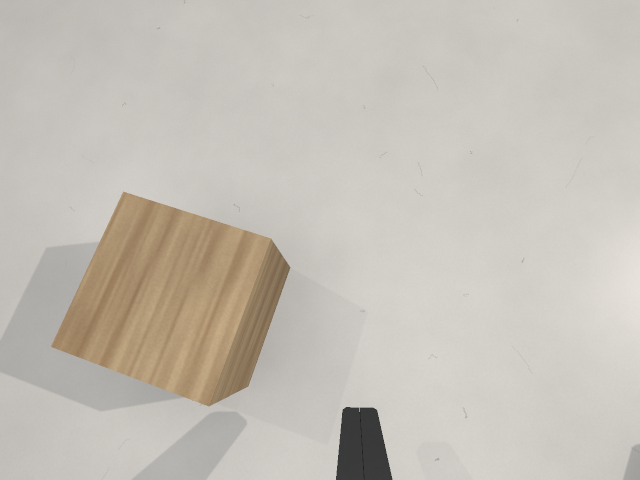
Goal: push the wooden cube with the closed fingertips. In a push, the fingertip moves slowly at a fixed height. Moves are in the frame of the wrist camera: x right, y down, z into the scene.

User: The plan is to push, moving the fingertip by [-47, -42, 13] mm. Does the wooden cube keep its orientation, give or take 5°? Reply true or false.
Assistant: false
